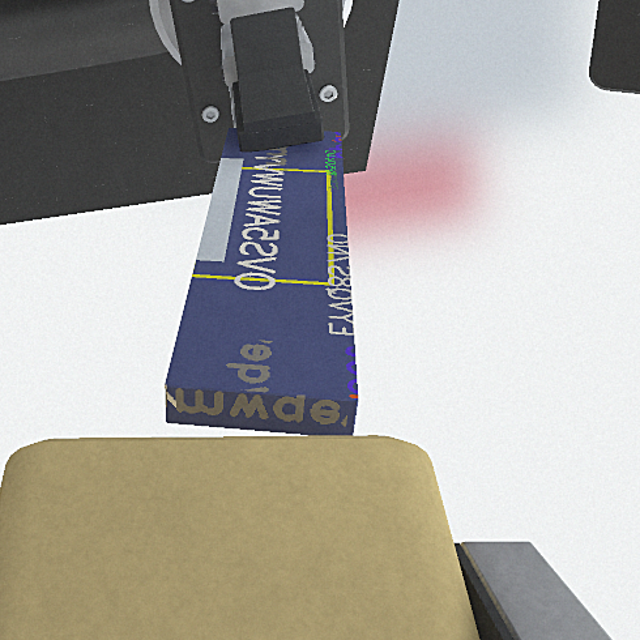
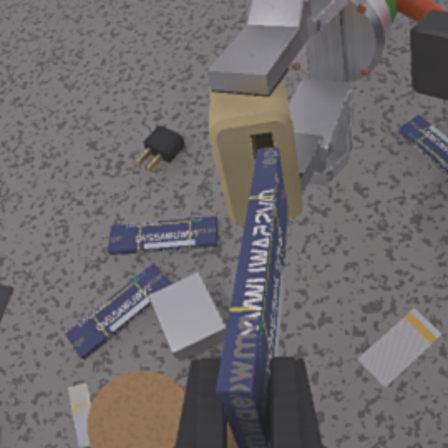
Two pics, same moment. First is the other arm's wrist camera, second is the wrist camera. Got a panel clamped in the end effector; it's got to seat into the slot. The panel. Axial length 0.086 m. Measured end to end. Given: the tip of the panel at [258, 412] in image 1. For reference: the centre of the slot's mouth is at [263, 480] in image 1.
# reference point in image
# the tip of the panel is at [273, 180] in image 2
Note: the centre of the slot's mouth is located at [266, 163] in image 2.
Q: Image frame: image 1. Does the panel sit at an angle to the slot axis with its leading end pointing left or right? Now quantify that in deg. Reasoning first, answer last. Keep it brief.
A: Leading end at [258, 412]
50 mm back along its center line: [276, 222]
If it were straight, that would be at [243, 189]
The difference has a component of 31.0 px right
At about 5.79 px/mm, that's 31.0 / 5.79 = 5.4 mm
Its rear end leans asin(5.4 / 50) = 6° that way, so its leading end points left
Answer: 6° left

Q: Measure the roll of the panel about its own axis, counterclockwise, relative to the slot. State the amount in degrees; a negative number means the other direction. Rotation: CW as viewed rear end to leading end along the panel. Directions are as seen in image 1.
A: +1

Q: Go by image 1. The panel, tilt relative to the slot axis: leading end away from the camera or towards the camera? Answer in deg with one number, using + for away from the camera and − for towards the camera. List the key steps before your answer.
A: Leading end at [258, 412]
50 mm back along its center line: [276, 222]
If it were straight, that would be at [243, 189]
The difference has a component of 33.7 px away from the camera
At about 4.77 px/mm, that's 33.7 / 4.77 = 7.1 mm
Its rear end leans asin(7.1 / 50) = 8° that way, so its leading end points towards the camera
Answer: -8

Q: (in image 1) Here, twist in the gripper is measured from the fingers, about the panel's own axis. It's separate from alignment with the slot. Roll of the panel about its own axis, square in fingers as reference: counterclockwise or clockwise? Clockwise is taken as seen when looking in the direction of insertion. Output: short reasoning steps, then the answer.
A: Across its leading end, its midline runs from [165, 405] to [355, 420]
Square in the fingers, that would run from [166, 416] to [356, 409]
So it's rolled about 9° counterclockwise
Answer: counterclockwise

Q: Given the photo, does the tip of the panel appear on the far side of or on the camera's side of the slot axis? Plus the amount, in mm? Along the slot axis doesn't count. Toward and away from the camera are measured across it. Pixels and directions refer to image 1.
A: 1.6 mm to the camera's side

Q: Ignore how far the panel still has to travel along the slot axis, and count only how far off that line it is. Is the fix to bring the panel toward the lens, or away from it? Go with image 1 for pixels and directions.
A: Away from the lens, 1.6 mm.
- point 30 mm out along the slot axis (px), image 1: [251, 308]
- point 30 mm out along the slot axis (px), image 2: [274, 227]
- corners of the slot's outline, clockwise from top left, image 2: [250, 135], [272, 132], [280, 189], [261, 192]
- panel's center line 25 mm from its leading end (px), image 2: [267, 230]
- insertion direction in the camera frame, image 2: [-0.05, -0.61, 0.79]
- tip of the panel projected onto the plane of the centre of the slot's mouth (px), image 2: [271, 162]
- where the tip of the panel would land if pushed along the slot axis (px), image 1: [263, 472]

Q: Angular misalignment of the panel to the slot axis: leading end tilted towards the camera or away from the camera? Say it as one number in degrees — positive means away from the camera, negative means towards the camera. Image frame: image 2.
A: +7
